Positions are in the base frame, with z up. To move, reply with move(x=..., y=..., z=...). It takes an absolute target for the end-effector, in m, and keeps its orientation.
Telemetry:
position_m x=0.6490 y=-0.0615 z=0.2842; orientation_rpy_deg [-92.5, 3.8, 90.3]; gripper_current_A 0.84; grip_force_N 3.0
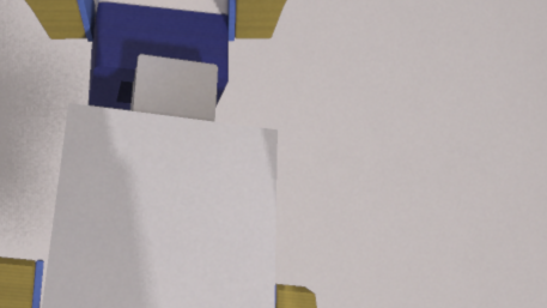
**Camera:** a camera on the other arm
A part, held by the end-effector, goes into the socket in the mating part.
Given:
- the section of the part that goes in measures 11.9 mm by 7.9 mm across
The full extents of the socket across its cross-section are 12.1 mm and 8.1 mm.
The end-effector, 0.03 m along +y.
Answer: move(x=0.6490, y=-0.0315, z=0.2842)
